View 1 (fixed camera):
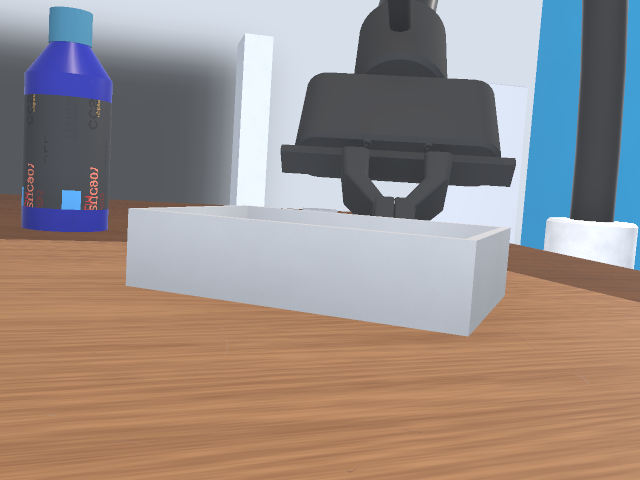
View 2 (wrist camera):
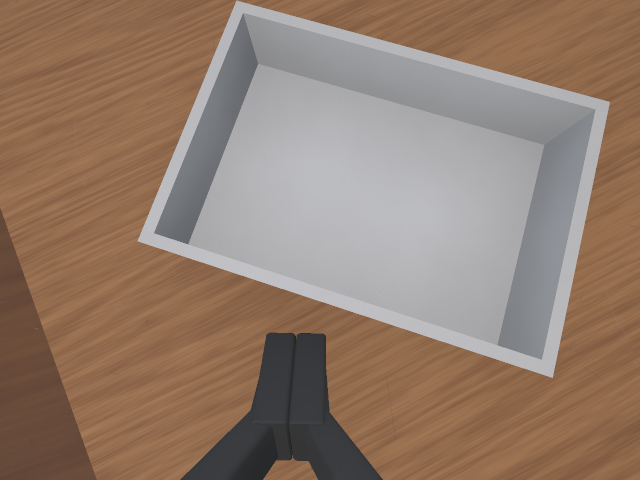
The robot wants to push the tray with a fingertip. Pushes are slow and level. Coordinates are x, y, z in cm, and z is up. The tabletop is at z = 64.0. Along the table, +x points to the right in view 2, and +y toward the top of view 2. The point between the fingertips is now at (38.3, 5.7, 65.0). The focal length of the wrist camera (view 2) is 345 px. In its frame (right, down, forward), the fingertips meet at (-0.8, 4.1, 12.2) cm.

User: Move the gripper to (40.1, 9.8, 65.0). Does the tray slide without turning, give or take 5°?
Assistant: Yes.
